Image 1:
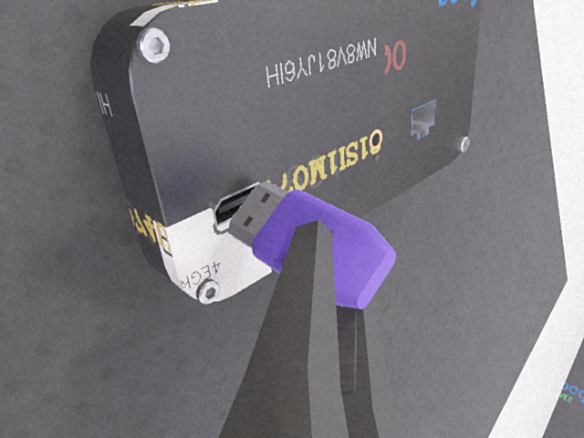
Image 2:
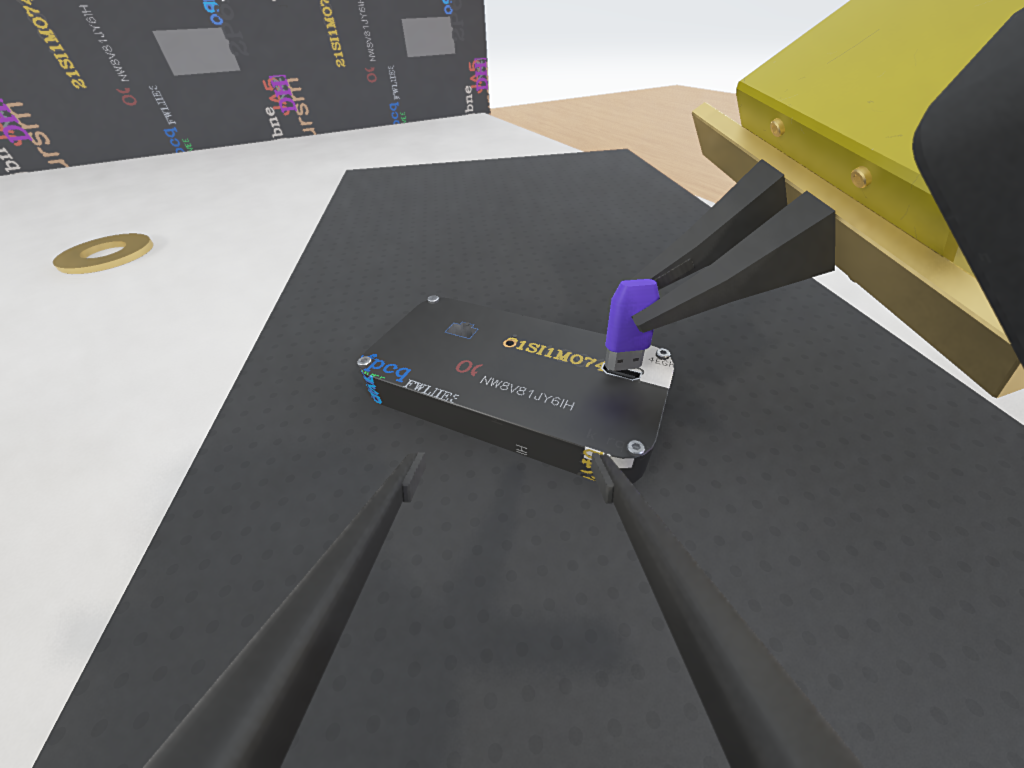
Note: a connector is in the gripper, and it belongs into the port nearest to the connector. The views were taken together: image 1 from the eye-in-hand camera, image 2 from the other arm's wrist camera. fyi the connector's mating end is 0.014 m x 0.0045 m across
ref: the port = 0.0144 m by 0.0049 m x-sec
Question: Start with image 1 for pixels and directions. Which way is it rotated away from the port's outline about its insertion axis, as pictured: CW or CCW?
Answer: CCW

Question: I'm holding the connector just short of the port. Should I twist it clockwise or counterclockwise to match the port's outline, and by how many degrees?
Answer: Clockwise, 34 degrees.

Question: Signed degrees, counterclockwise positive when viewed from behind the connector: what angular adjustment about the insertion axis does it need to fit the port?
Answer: -34

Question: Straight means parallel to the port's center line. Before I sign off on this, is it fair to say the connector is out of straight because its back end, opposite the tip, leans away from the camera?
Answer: Yes

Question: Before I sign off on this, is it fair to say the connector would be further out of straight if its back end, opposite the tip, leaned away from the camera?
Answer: Yes

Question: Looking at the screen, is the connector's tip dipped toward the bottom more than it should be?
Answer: No
